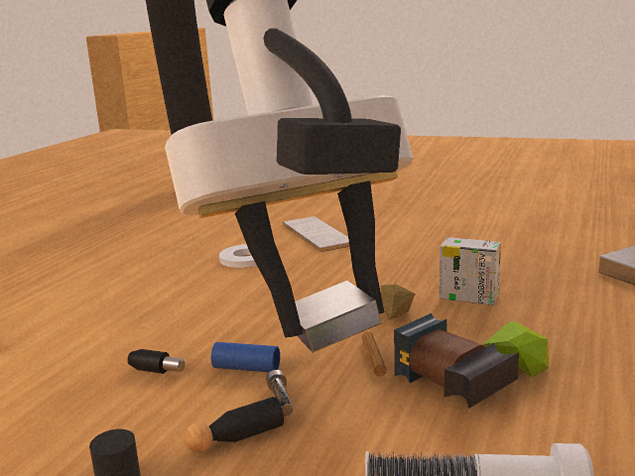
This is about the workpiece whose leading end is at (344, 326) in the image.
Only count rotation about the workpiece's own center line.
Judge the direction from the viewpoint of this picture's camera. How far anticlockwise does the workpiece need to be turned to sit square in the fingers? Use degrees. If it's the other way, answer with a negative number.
-9
